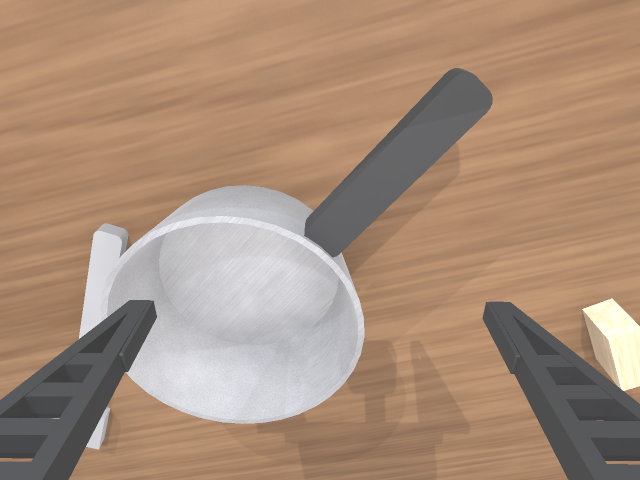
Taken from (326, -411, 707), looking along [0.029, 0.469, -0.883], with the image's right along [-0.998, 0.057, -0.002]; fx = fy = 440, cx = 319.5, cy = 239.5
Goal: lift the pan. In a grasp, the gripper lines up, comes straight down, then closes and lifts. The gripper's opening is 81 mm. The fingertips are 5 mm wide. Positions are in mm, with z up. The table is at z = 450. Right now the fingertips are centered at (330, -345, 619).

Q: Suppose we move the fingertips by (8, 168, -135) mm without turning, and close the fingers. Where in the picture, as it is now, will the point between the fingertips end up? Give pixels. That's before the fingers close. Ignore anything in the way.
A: (323, 386)

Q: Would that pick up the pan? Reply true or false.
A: false
